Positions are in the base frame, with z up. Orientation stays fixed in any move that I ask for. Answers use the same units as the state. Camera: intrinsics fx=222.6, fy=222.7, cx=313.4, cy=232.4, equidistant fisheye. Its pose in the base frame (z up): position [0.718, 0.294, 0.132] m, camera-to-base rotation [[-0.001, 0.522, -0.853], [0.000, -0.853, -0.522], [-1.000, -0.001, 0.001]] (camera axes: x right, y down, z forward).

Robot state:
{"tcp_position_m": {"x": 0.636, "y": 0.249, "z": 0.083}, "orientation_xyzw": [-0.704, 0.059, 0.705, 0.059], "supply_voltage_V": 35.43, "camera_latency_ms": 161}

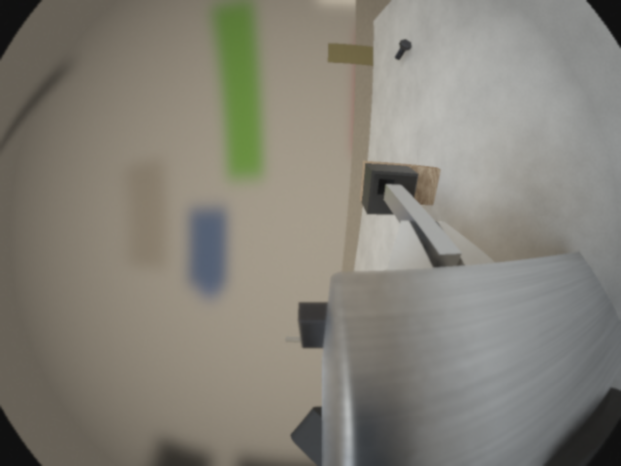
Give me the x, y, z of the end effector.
{"x": 0.636, "y": 0.249, "z": 0.083}
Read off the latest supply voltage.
35.43 V
